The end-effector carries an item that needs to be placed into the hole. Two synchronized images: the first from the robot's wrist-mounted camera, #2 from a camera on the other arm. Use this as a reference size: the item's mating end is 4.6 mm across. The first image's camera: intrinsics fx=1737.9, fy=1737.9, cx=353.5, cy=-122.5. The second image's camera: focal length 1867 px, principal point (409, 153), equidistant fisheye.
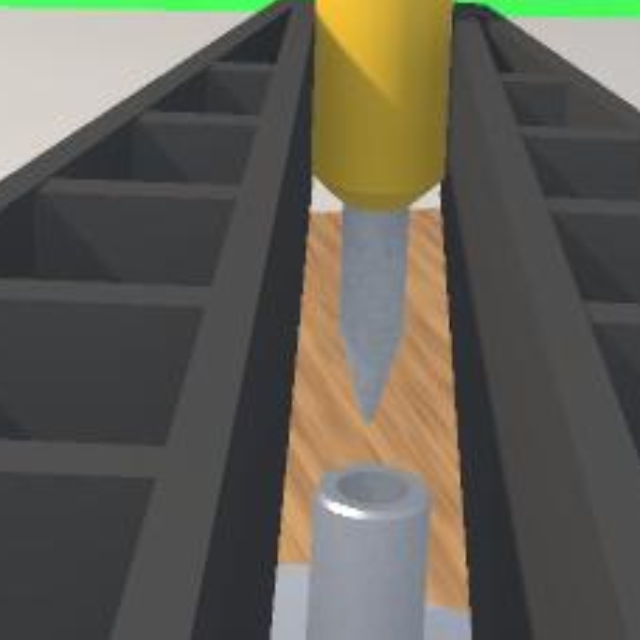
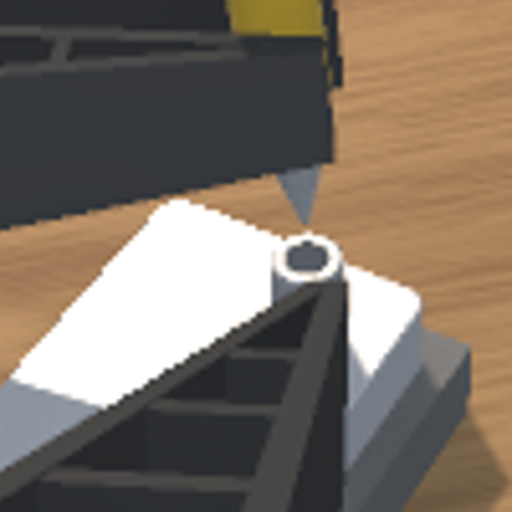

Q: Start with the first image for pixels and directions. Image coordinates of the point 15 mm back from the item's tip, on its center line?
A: (375, 220)

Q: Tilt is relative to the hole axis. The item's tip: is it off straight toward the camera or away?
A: Away, by 4°.

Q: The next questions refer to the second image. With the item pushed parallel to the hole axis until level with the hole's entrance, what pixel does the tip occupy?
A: (307, 253)

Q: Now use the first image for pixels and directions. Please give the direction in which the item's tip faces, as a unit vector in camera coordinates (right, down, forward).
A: [-0.04, 0.98, 0.17]

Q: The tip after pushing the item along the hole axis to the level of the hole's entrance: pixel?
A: (364, 486)

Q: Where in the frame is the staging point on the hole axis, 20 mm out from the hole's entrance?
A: (388, 214)

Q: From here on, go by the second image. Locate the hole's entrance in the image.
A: (306, 258)

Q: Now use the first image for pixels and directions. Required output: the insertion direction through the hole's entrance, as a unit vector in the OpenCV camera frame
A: [-0.05, 0.99, 0.10]

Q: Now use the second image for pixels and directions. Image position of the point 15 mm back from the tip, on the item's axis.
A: (290, 119)

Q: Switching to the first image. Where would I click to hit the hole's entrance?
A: (372, 487)

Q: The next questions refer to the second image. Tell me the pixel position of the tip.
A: (305, 222)

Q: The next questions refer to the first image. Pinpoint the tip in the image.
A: (367, 420)

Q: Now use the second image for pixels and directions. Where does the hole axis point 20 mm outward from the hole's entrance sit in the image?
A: (299, 124)

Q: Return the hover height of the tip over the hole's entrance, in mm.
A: 4.9

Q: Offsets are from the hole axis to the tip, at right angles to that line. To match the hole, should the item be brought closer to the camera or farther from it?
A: Closer

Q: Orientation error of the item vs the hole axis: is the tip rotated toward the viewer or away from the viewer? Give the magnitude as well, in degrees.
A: 1 degree toward
